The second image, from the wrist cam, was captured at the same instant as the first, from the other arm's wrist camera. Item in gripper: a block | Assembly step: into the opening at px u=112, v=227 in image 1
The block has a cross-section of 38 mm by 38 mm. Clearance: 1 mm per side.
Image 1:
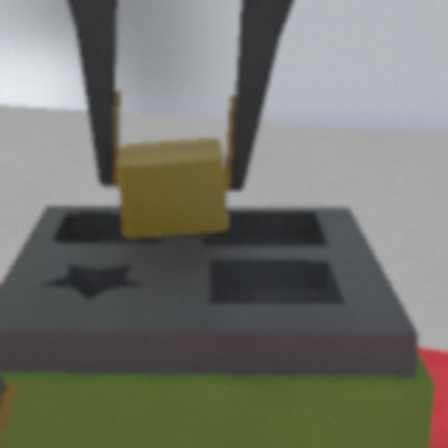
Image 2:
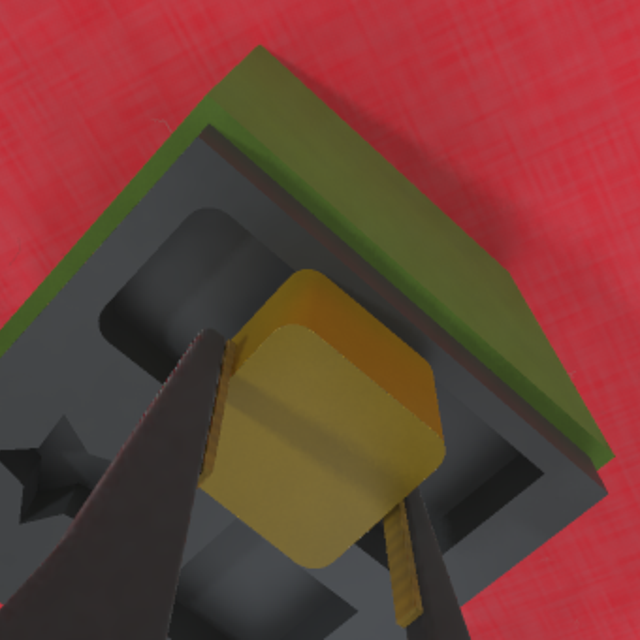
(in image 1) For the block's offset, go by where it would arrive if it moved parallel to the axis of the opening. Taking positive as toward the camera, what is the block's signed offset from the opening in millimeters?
-3.6 mm
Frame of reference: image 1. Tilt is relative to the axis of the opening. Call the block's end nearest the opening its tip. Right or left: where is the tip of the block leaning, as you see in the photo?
right
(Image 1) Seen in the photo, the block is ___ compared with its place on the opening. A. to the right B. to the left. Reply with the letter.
A
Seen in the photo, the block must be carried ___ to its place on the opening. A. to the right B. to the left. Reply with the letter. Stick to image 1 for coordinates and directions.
B
